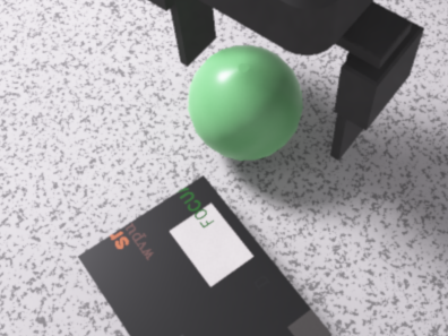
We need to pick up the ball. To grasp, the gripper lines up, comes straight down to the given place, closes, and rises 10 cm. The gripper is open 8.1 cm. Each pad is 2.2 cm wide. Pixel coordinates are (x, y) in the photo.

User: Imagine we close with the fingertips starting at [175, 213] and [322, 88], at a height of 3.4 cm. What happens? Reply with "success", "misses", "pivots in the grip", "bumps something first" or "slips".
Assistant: slips
